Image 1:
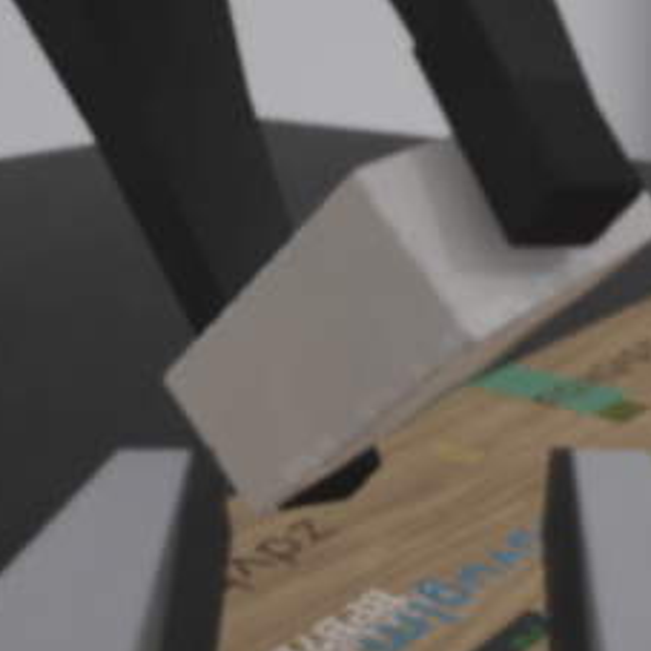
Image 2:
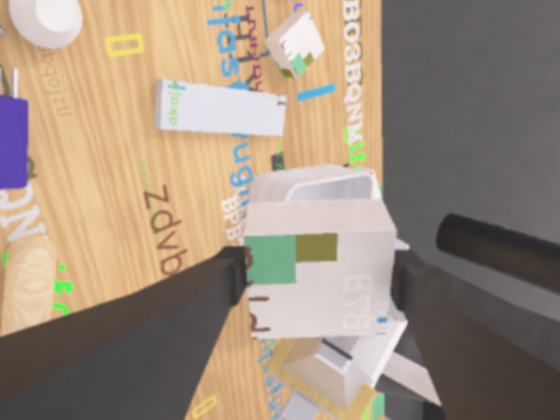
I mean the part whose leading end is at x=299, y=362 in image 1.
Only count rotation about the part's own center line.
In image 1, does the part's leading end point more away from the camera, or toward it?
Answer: Toward
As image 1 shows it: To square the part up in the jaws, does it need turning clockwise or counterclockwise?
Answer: Counterclockwise
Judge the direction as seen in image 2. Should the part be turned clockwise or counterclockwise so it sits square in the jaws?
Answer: Clockwise
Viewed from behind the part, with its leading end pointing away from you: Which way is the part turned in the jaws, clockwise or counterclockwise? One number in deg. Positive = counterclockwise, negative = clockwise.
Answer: 6
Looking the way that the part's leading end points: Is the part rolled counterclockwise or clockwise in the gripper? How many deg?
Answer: Counterclockwise, 6 deg
